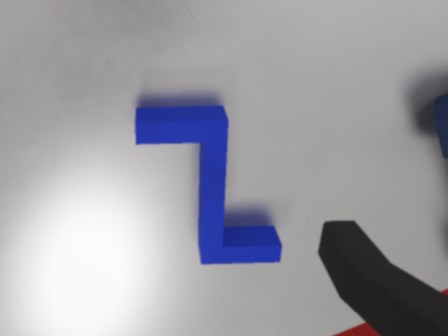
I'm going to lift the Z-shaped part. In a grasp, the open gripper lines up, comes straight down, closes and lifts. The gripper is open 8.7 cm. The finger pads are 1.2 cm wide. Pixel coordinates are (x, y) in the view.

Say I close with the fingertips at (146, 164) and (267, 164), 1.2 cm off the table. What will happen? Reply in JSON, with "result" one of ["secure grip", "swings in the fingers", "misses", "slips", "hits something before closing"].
{"result": "secure grip"}
